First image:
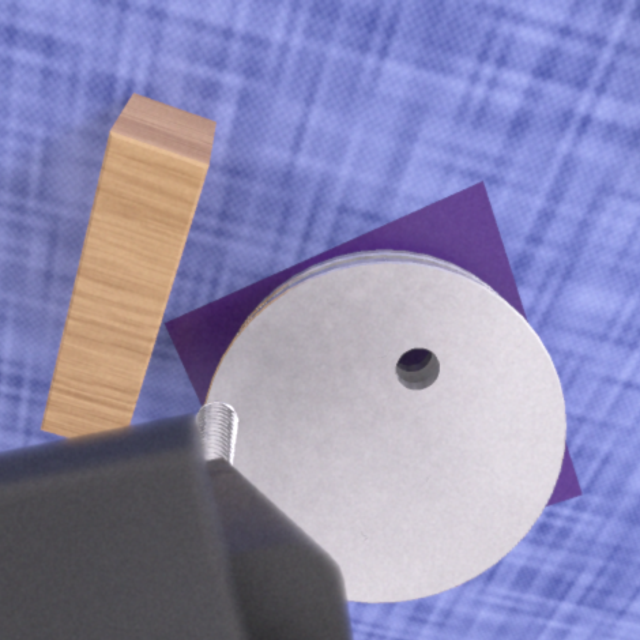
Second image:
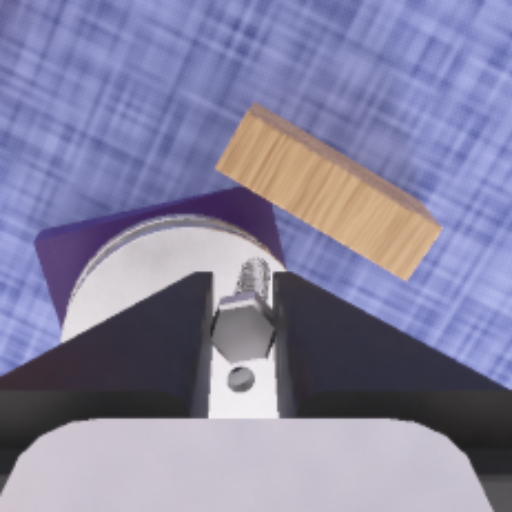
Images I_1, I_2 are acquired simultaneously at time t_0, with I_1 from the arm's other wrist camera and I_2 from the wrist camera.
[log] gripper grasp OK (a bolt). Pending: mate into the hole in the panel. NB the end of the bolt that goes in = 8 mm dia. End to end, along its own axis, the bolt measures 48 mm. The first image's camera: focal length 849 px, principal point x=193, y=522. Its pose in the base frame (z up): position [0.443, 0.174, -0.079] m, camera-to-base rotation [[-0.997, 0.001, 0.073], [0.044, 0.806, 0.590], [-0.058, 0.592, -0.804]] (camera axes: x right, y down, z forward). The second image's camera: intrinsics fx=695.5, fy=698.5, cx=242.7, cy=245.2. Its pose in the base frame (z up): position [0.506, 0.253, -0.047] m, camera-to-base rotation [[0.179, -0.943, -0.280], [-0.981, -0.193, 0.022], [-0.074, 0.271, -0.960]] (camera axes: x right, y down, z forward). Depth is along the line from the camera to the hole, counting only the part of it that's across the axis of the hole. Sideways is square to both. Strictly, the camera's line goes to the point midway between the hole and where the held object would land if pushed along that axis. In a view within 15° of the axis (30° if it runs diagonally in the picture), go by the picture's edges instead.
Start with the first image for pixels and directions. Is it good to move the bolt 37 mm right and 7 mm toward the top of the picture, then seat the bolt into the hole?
No. Swing the bolt's tail end 3 deg left and 14 deg toward the top of the picture, pivoting on its tip. Then make that move, and guide it straight in.
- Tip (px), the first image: x=217, y=418
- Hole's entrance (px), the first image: x=417, y=369
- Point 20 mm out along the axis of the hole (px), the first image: x=426, y=394
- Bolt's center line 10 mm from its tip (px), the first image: x=212, y=447
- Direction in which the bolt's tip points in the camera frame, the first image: [0.11, -0.60, 0.79]
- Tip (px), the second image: x=255, y=271
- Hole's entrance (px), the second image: x=240, y=379
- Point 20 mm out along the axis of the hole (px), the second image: x=253, y=409
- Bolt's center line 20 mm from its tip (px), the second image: x=251, y=293
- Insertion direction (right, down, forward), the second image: [-0.17, -0.21, 0.96]
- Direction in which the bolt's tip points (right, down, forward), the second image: [0.07, -0.22, 0.97]
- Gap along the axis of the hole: 19 mm
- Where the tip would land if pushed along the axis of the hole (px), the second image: x=243, y=255
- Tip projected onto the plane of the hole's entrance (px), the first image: x=230, y=393
